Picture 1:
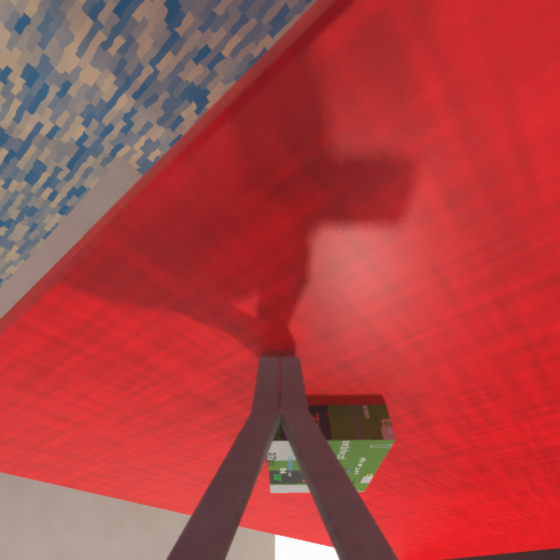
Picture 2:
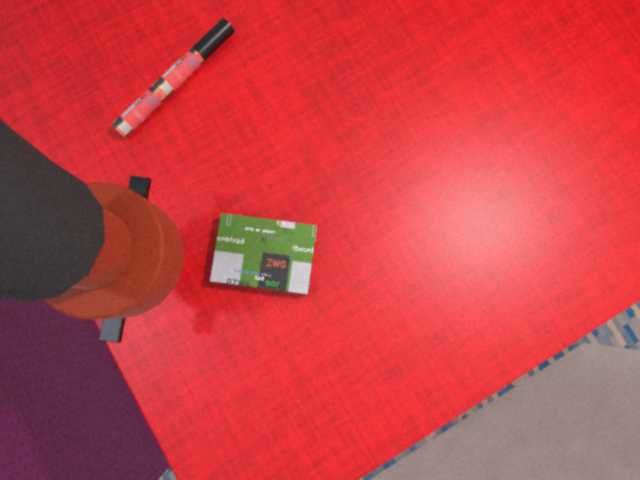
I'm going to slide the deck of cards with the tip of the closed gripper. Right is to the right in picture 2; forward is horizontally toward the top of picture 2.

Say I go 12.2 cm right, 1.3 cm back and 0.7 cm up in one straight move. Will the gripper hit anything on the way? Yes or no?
Yes
